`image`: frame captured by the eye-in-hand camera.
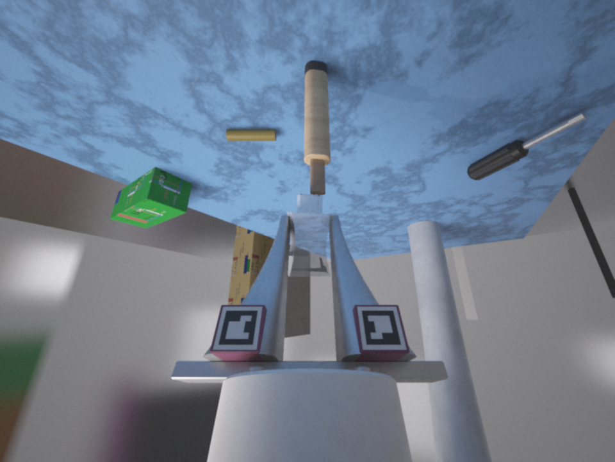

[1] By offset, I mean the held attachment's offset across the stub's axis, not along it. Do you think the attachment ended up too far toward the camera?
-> Yes

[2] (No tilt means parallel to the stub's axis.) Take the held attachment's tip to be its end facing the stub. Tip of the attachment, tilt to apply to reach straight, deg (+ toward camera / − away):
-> -24°

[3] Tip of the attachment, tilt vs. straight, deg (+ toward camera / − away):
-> 24°

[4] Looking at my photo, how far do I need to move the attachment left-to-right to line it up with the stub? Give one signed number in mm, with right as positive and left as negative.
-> +4.8 mm

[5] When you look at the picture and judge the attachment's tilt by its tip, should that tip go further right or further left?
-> The tip should go further left.

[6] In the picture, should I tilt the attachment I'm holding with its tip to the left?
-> Yes

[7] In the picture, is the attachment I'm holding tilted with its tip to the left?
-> No
